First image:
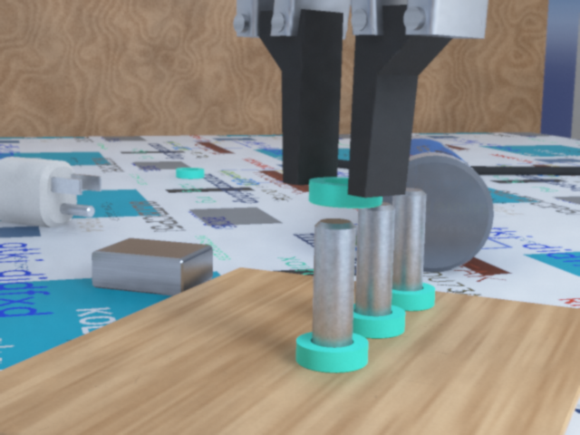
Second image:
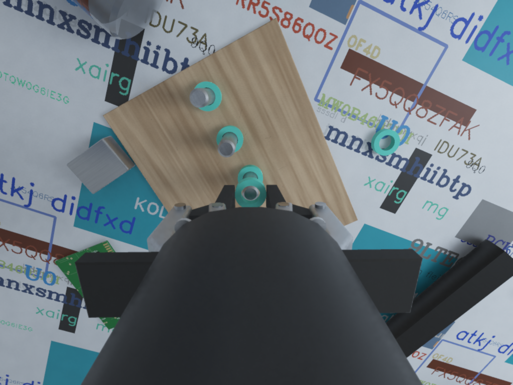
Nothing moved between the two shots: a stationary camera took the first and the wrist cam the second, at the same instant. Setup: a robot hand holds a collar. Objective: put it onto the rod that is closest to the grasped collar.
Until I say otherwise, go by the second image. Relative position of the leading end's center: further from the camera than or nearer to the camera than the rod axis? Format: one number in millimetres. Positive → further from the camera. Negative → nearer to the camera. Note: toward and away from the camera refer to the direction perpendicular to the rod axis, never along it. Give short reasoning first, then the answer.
The second image: leading end at (250, 191), rod at (250, 194)
The first image: leading end at (345, 203), rod at (335, 221)
Let g be the gap along the axis, d the offset away from the second image's camera, and s the offset to the right in the second image
s ≈ 0.1 mm
In the second image it looks -1.3 mm out along the axis: 0.36 g + 0.93 d = -1.3
In the first image it looks 4.2 mm out along the axis: 0.98 g - 0.12 d - 0.13 s = 4.2
Solving: g = 3.9 mm, d = -2.9 mm
Final answer: -2.9
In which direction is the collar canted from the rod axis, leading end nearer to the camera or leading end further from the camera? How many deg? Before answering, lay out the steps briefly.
Leading end at (250, 191)
10 mm back along its center line: (250, 198)
If it were straight, that would be at (250, 198)
The difference has a component of 0.4 px nearer to the camera
At about 1.78 px/mm, that's 0.4 / 1.78 = 0.2 mm
Its back end leans asin(0.2 / 10) = 1° that way, so its leading end points further from the camera
Final answer: further, 1 degree
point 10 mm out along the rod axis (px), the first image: (336, 177)
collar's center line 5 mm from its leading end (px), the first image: (346, 181)
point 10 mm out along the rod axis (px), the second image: (250, 200)
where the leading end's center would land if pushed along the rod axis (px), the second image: (250, 189)
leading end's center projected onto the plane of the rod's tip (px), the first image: (344, 219)
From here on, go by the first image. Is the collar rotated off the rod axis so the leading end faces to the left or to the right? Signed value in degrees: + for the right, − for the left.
-1
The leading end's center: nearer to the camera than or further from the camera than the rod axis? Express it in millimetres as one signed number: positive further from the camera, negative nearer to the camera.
+1.9
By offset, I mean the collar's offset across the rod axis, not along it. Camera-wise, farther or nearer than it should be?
Farther
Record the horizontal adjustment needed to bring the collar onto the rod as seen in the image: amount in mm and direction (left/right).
2.2 mm left
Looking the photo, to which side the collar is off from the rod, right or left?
Right
